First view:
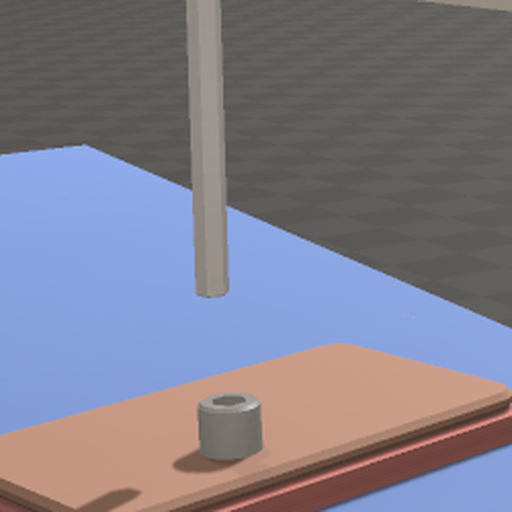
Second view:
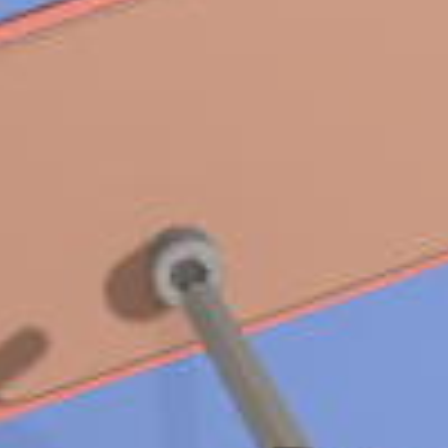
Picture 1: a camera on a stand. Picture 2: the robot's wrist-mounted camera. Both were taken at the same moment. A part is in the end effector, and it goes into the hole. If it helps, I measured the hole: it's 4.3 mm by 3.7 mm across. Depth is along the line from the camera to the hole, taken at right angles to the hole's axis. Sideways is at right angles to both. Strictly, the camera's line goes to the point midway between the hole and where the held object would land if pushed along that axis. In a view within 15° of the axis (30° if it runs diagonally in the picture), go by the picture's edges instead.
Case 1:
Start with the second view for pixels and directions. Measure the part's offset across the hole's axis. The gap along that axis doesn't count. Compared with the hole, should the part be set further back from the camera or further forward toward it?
Further back
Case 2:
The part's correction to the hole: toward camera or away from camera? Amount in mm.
Away from camera, 1.8 mm.
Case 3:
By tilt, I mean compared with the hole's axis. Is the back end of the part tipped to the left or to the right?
right
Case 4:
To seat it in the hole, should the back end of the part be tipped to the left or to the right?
left
